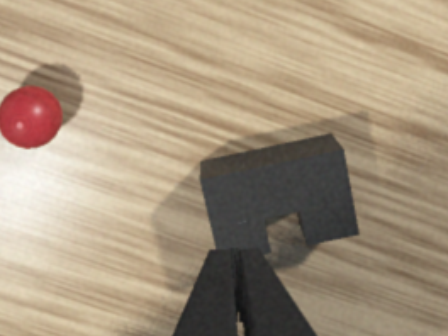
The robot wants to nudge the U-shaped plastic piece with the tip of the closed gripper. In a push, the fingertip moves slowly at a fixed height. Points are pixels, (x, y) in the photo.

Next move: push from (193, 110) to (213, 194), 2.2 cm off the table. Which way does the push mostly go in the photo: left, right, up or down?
down

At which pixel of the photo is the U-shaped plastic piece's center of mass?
(276, 193)

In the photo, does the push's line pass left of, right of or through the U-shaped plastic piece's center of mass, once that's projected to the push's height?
Left of it

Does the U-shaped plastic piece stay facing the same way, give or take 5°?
No.
